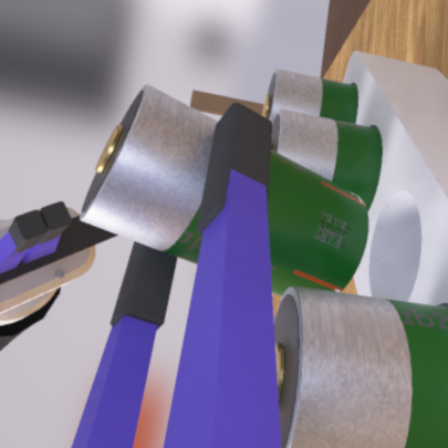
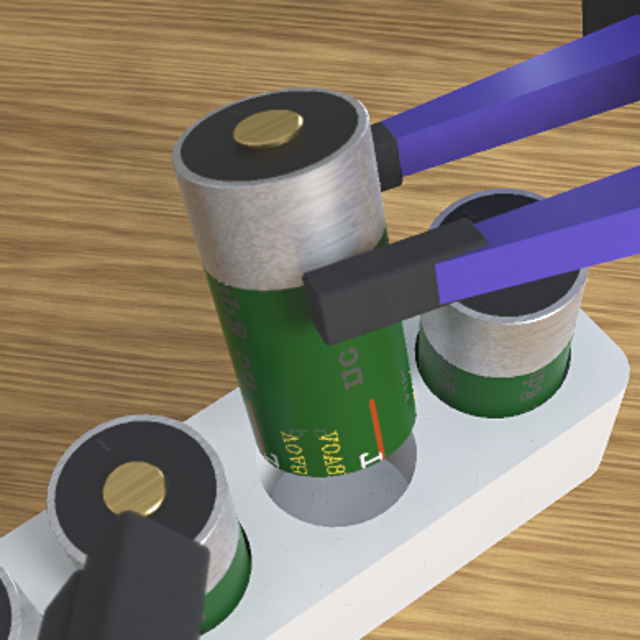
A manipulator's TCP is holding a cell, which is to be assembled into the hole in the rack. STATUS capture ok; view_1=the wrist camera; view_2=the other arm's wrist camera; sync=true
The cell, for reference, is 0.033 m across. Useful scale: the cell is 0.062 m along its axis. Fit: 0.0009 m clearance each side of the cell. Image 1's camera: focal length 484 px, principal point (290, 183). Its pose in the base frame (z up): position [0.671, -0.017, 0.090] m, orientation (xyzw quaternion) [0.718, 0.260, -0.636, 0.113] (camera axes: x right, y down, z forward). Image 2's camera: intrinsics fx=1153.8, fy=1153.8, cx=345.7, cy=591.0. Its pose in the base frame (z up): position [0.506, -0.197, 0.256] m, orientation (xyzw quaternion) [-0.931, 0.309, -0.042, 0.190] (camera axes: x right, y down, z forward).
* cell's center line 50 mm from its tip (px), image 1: (158, 171)
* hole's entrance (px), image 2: (336, 454)
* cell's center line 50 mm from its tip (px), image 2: (282, 195)
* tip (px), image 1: (328, 248)
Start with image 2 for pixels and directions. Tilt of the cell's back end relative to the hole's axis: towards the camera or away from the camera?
away
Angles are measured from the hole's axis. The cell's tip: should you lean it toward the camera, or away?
away
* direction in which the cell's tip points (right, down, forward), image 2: [0.17, 0.67, 0.72]
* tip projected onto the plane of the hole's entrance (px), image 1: (388, 257)
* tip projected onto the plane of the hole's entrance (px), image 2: (339, 464)
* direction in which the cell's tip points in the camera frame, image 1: [0.81, 0.41, 0.41]
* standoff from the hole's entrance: 17 mm
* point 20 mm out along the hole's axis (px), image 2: (331, 405)
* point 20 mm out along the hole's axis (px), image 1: (322, 242)
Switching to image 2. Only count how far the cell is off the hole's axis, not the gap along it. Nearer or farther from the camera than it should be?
nearer
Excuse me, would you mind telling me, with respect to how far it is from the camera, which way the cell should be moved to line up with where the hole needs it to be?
Farther from the camera
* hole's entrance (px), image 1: (392, 252)
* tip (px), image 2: (335, 423)
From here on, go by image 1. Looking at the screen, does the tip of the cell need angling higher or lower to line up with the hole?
Higher
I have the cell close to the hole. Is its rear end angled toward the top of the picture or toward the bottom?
Top
